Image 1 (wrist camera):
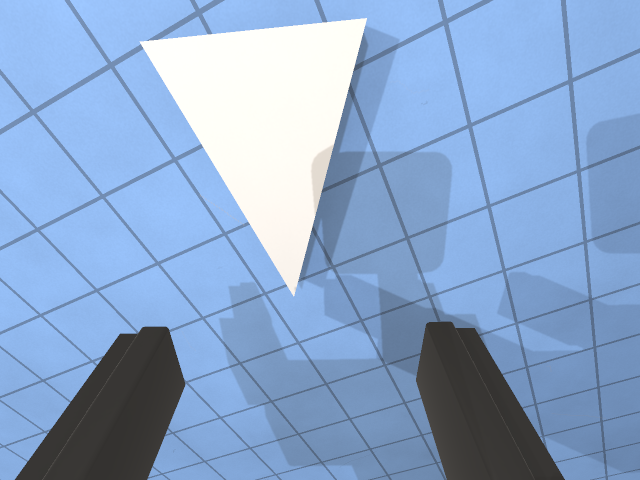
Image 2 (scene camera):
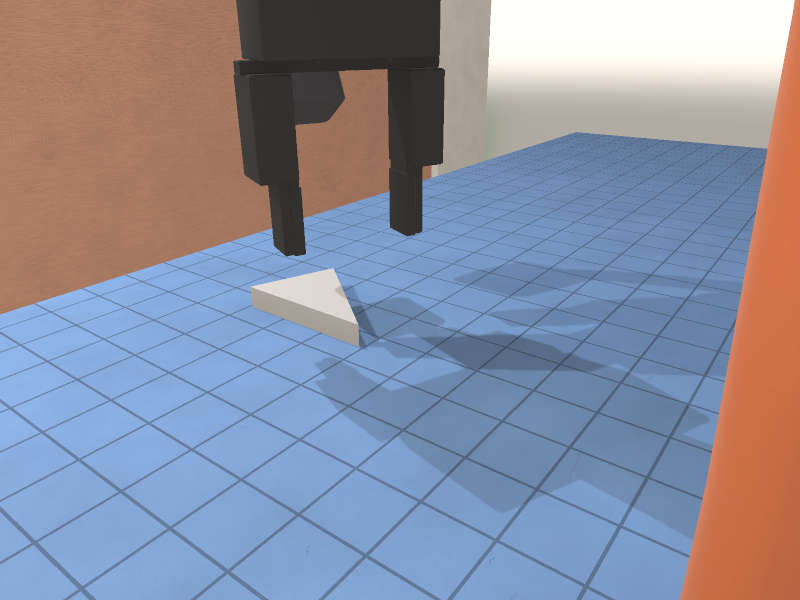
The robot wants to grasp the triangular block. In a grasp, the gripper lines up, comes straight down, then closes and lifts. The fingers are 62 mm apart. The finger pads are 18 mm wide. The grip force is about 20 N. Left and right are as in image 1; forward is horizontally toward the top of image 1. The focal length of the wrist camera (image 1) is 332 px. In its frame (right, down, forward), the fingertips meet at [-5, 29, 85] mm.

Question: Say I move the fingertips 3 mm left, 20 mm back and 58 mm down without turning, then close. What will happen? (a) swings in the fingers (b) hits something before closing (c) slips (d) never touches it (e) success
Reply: e

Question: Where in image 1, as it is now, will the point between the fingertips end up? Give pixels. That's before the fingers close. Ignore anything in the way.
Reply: [300, 285]

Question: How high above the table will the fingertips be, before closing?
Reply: 3 mm

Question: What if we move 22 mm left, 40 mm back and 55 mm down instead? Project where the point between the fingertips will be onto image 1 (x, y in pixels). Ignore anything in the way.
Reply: [258, 324]

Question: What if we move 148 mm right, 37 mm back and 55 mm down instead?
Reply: [630, 316]

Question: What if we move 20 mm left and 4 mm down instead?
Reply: [226, 344]

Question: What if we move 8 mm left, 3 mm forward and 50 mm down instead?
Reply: [283, 247]

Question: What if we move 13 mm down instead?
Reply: [301, 320]

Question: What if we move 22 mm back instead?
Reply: [301, 410]
